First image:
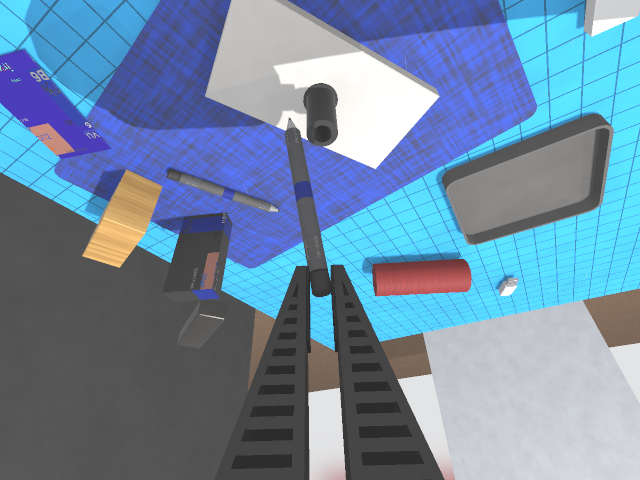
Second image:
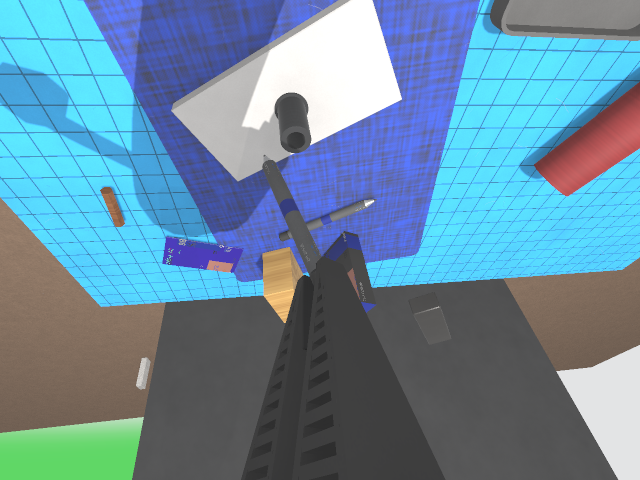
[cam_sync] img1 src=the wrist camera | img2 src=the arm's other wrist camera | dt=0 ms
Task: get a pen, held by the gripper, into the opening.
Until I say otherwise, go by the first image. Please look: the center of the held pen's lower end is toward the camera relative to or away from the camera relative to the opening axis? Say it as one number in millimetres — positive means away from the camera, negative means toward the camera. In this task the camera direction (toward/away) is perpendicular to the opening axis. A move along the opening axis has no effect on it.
-10.8
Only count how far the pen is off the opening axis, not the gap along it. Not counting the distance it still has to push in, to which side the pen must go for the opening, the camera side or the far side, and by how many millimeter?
To the far side, 10.8 mm.
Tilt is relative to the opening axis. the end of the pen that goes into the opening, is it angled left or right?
left
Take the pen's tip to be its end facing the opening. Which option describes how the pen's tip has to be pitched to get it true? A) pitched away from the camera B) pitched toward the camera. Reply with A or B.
A
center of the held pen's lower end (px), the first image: (289, 118)
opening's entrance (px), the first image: (322, 134)
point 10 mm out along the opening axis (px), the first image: (322, 144)
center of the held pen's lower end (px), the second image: (264, 155)
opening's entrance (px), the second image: (295, 140)
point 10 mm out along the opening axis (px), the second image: (297, 150)
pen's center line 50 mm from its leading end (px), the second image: (289, 209)
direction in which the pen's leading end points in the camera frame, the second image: [-0.35, -0.71, 0.61]
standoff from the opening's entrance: 0.3 mm
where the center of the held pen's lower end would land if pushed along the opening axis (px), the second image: (264, 155)
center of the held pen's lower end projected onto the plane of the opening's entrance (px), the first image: (289, 117)
